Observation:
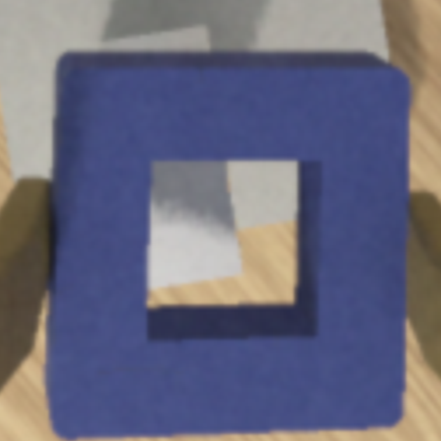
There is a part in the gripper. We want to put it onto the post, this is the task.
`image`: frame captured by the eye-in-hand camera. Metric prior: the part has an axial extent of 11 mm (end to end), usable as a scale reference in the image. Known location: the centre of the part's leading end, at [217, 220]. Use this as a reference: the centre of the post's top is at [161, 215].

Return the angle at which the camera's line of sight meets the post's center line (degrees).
20°
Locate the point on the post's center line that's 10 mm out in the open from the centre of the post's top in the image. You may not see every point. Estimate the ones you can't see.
[161, 245]
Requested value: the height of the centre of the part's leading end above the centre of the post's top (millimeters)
8.7 mm
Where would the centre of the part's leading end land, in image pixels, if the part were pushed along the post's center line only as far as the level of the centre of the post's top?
[214, 194]
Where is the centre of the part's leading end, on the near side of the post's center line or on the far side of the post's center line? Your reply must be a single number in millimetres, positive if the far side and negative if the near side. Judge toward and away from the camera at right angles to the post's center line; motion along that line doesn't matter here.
-2.2
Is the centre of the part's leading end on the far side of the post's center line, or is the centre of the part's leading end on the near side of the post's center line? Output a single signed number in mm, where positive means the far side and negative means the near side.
-2.2
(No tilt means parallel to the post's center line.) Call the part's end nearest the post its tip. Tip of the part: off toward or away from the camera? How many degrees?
Away, 4°
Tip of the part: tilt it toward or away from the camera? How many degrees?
Toward, 4°
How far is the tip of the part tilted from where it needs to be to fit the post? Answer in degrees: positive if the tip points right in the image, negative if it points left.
-9°
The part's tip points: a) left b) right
a
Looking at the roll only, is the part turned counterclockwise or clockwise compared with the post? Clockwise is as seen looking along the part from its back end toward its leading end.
clockwise
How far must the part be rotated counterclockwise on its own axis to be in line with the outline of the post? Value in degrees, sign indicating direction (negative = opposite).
11
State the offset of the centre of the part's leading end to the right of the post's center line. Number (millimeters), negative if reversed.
6.8
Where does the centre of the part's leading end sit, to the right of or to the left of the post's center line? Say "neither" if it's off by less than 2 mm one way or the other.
right
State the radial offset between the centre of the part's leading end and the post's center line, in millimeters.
7.2 mm
